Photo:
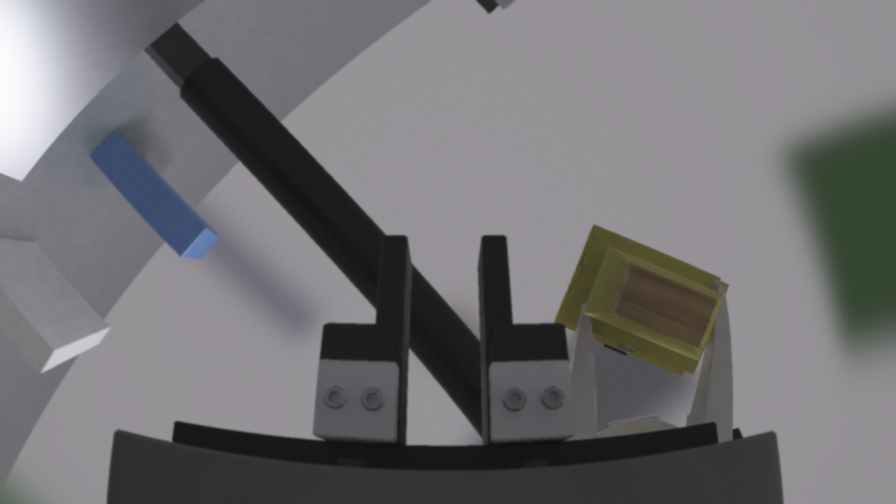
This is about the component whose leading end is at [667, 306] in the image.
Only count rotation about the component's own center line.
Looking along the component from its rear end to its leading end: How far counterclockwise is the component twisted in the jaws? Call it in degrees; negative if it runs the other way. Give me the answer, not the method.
31
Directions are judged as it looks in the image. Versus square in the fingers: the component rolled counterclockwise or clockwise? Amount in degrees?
31° clockwise
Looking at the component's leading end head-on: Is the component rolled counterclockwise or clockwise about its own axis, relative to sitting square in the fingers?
clockwise
